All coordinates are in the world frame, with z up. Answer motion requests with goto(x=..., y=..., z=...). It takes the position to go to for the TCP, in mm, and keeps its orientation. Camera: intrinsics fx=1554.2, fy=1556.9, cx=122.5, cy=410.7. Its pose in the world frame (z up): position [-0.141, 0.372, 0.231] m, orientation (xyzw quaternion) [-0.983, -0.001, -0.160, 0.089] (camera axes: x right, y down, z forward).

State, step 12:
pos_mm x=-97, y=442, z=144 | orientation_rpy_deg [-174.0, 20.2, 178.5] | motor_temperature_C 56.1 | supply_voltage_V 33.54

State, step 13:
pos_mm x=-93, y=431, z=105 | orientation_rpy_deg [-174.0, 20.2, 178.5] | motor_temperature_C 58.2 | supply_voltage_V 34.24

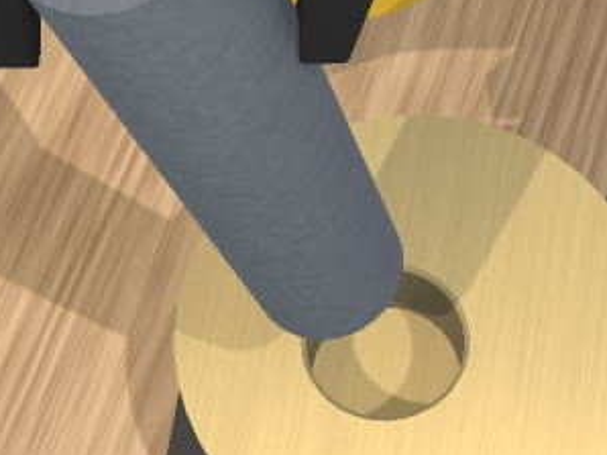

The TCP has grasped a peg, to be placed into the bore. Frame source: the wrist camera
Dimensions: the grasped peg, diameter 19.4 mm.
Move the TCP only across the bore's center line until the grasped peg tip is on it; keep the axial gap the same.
goto(x=-87, y=430, z=108)
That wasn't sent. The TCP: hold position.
goto(x=-93, y=431, z=105)
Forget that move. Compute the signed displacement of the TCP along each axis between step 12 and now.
x=4, y=-11, z=-39
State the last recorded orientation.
[-174.0, 20.2, 178.5]
